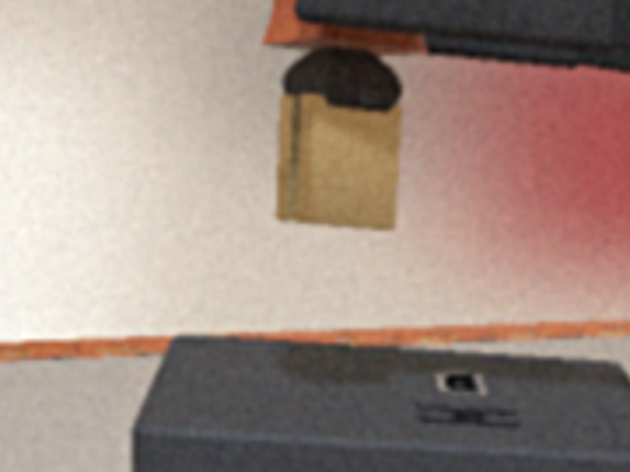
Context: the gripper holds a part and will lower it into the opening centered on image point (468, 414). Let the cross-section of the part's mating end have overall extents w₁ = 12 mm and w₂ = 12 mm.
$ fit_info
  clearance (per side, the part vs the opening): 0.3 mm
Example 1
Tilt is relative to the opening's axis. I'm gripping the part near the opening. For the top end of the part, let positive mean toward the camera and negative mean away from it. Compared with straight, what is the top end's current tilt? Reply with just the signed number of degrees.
-6
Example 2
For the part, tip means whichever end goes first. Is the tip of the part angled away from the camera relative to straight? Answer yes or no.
no
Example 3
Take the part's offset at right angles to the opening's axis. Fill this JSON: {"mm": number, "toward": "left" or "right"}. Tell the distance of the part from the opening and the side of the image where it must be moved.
{"mm": 18.8, "toward": "right"}
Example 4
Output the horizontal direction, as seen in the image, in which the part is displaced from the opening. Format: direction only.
left
